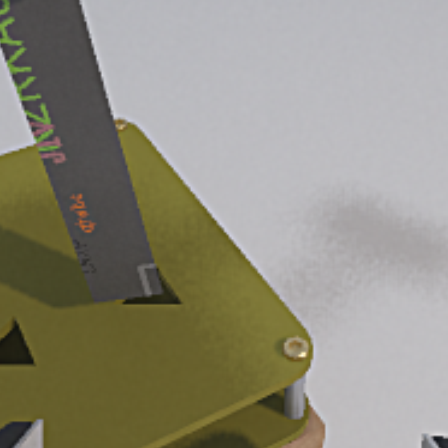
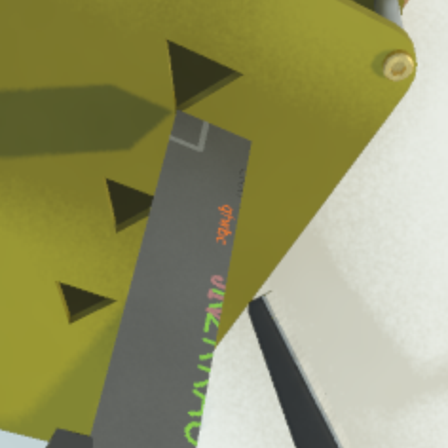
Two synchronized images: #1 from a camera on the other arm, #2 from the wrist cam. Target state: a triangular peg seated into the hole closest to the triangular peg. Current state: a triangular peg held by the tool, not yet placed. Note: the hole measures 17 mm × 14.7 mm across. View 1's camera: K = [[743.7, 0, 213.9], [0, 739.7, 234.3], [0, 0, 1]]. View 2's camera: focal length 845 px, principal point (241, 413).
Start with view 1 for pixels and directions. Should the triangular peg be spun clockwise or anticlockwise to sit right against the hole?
clockwise

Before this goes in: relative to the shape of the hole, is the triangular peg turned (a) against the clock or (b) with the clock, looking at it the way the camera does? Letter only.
a

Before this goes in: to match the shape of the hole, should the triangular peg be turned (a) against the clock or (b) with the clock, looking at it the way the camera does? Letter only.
b

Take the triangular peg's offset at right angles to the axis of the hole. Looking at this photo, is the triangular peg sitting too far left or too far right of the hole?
It's sitting too far left.

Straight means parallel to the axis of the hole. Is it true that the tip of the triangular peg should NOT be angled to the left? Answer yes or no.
no

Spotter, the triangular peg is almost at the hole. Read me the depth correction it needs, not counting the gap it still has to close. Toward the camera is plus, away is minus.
-7.1 mm

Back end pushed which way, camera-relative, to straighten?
Toward the camera.

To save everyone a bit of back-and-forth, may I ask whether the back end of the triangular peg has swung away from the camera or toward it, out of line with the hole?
Away

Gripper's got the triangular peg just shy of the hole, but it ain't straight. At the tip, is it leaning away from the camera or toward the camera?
Toward
